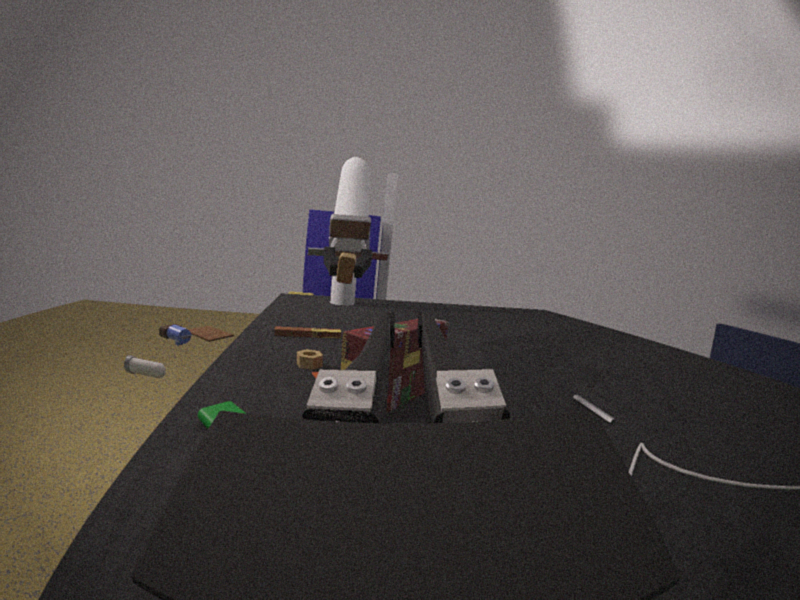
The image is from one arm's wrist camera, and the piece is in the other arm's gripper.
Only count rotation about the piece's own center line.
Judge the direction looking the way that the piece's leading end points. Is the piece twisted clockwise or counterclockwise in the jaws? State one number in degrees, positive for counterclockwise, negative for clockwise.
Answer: 5
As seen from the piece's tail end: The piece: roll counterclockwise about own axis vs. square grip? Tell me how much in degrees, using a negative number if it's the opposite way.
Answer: 5
